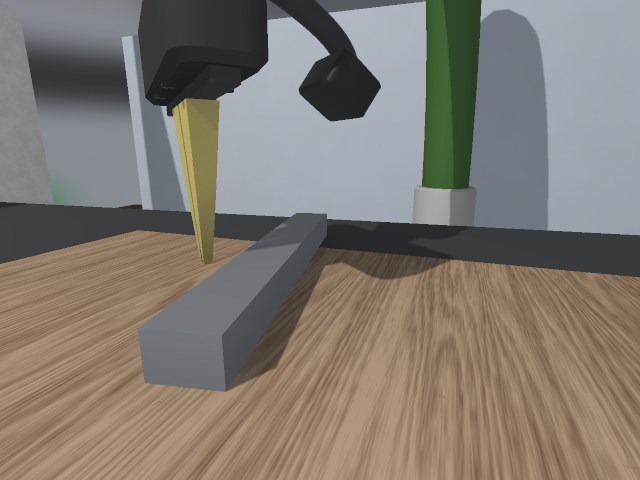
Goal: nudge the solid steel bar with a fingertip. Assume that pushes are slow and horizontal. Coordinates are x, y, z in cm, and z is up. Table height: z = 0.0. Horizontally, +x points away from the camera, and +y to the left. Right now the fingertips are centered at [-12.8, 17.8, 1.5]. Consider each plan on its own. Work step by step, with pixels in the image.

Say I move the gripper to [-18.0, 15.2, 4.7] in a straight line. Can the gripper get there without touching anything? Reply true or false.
Path of the gripper's tip: [206, 261] to [227, 220]
Height above the table: 1.5 cm to 4.7 cm
Nothing is in the way.
Answer: true

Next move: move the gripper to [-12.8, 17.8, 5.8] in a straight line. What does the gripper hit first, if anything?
Path of the gripper's tip: [206, 261] to [199, 178]
Height above the table: 1.5 cm to 5.8 cm
Nothing is in the way.
Answer: Nothing

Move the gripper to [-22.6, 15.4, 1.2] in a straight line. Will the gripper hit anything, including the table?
Path of the gripper's tip: [206, 261] to [184, 378]
Height above the table: 1.5 cm to 1.2 cm
After 3.1 cm, a finger hits the solid steel bar at [209, 276].
Answer: Yes.
